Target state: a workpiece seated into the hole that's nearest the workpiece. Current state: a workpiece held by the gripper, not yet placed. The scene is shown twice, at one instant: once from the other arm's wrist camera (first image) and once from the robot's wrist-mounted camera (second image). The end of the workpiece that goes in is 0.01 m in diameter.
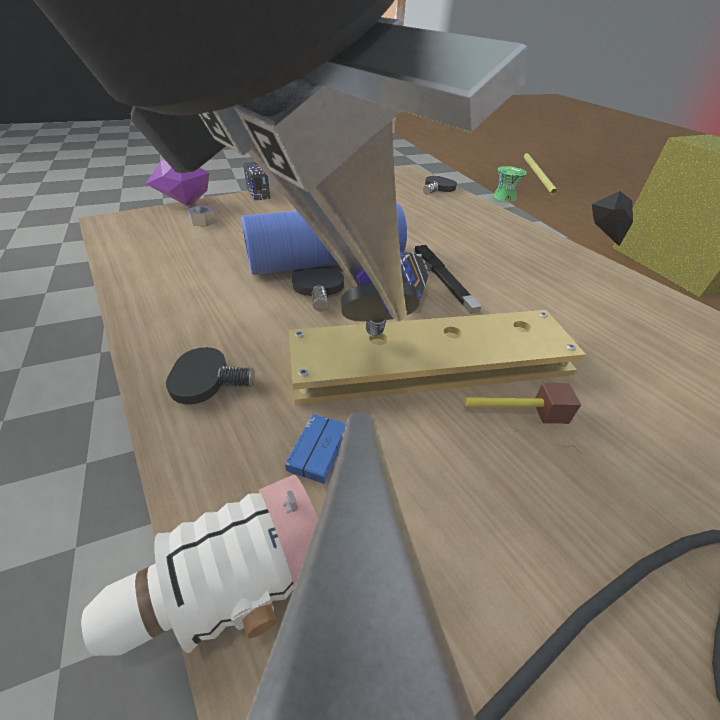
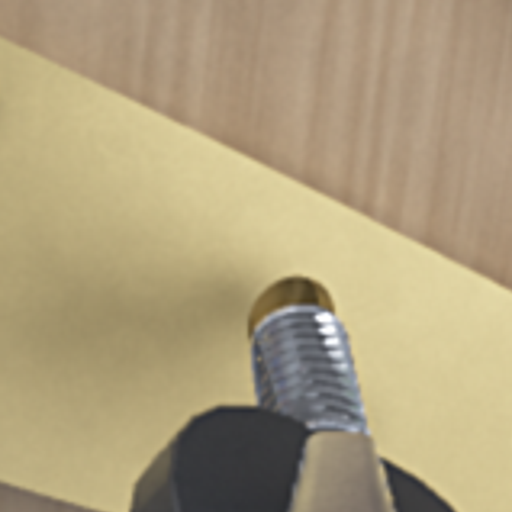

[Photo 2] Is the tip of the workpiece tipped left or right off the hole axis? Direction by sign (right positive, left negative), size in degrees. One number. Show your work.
Tip at (298, 340)
10 mm back along its center line: (310, 412)
If it were straight, that would be at (343, 375)
The difference has a component of 28.3 px left
At about 10.05 px/mm, that's 28.3 / 10.05 = 2.8 mm
Its rear end leans asin(2.8 / 10) = 16° that way, so its tip points right
=> 16
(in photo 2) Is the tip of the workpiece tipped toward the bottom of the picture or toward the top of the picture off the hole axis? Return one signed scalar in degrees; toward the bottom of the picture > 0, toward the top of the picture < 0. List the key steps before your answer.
Tip at (298, 340)
10 mm back along its center line: (310, 412)
If it were straight, that would be at (343, 375)
The difference has a component of 35.6 px toward the bottom of the picture
At about 9.99 px/mm, that's 35.6 / 9.99 = 3.6 mm
Its rear end leans asin(3.6 / 10) = 21° that way, so its tip points toward the top of the picture
=> -21
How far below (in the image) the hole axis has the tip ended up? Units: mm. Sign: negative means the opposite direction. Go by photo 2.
-1.0
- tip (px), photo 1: (374, 328)
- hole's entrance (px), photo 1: (378, 338)
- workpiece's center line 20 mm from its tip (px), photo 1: (378, 310)
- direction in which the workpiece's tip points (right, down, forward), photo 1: [-0.05, 0.35, 0.94]
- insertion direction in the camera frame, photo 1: [-0.04, 0.74, 0.67]
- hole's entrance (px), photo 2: (292, 322)
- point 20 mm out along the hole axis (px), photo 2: (381, 389)
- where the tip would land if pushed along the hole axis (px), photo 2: (268, 317)
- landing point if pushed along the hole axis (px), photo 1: (373, 339)
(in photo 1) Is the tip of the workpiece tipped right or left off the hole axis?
left
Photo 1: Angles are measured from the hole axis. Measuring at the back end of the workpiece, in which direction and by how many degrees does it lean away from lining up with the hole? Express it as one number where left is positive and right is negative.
-3°
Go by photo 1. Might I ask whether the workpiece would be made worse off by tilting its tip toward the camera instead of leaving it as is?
No
